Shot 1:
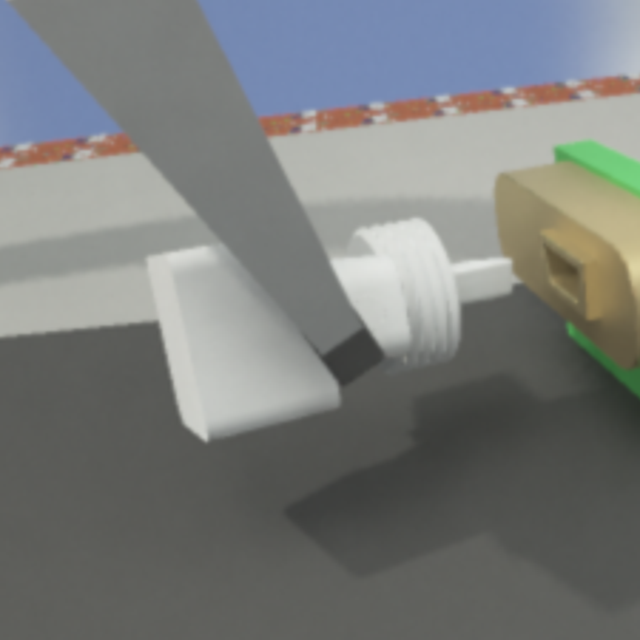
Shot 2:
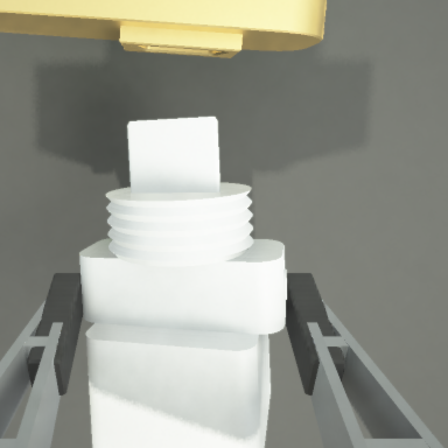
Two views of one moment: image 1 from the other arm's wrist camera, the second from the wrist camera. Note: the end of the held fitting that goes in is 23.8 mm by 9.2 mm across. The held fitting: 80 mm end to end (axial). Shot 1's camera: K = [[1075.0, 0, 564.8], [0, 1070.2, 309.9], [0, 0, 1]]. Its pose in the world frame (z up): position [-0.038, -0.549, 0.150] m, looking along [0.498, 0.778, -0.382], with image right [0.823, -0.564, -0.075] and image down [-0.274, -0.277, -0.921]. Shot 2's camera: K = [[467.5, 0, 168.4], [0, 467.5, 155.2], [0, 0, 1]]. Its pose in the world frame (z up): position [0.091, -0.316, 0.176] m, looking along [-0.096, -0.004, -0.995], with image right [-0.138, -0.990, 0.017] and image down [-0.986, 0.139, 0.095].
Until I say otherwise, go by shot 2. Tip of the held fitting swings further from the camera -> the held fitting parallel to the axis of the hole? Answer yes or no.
No
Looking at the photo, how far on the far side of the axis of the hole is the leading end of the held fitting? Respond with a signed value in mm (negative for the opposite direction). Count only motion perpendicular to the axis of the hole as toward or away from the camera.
-3
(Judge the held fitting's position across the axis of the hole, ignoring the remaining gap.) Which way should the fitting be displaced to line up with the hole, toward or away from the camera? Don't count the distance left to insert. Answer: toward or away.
away
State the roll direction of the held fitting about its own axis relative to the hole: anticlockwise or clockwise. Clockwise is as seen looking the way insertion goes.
Anticlockwise
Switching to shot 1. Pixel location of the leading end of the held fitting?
(496, 276)
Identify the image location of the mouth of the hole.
(561, 274)
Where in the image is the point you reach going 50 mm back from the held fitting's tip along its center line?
(307, 316)
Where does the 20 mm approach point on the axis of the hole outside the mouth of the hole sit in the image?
(490, 289)
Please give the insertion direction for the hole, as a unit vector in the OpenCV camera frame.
[0.92, -0.21, 0.33]
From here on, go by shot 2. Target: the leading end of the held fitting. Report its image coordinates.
(174, 119)
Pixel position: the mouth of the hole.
(179, 51)
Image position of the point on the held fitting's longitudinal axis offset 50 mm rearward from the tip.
(183, 305)
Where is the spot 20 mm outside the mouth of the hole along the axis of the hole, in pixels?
(174, 126)
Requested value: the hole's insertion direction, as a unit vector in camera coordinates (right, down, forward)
[0.07, -0.99, -0.09]
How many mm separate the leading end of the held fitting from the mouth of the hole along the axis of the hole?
18 mm
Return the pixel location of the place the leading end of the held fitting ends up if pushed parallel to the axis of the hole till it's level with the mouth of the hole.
(179, 49)
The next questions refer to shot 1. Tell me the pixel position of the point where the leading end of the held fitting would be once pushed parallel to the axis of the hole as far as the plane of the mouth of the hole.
(560, 262)
